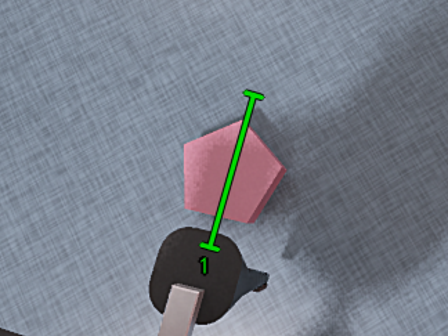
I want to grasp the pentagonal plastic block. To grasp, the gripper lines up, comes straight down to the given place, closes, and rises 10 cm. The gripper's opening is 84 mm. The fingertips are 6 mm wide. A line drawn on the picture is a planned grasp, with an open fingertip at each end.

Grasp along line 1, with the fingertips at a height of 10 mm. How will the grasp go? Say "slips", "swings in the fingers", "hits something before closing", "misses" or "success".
success
